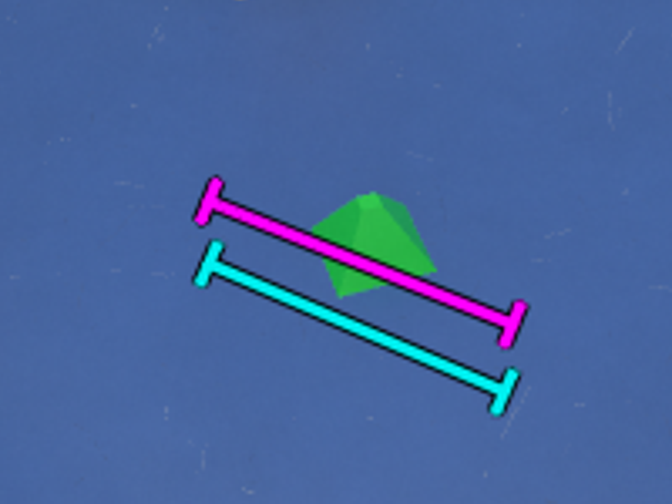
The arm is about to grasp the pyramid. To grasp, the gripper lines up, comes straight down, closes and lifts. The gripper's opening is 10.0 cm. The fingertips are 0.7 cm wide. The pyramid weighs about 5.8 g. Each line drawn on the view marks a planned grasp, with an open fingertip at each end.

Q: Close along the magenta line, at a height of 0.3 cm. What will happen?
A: It slips out of the fingers as they lift.
